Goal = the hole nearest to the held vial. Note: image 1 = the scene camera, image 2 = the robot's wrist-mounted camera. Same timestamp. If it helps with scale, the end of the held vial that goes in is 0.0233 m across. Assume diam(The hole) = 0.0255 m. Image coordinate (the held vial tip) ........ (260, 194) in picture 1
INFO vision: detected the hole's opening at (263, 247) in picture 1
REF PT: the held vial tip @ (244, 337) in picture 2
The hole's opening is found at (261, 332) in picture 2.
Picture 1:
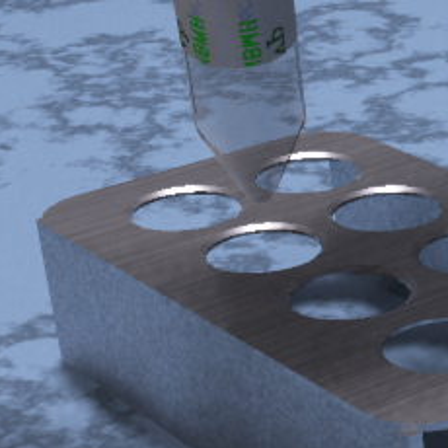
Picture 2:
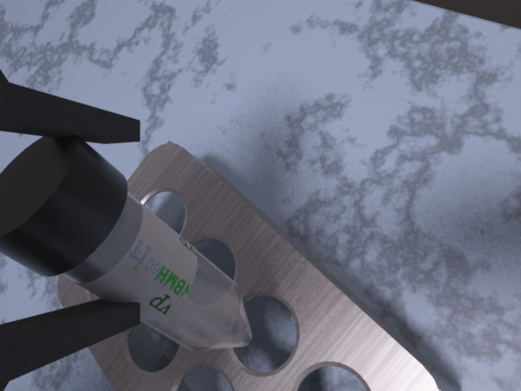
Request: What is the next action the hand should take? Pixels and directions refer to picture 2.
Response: Swing the held vial's rear end 19.0° toward the bottom of the picture and 6.4° toward the viewer, pivoting on its tip. Shift the held vial 2 mm toward the top of the picture. Then guide it straight in.
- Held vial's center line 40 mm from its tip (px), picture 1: (240, 42)
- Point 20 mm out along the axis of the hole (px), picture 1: (253, 161)
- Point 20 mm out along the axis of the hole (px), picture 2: (232, 330)
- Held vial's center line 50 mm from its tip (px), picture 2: (141, 264)
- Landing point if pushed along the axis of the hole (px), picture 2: (260, 338)
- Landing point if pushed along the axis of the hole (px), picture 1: (266, 243)
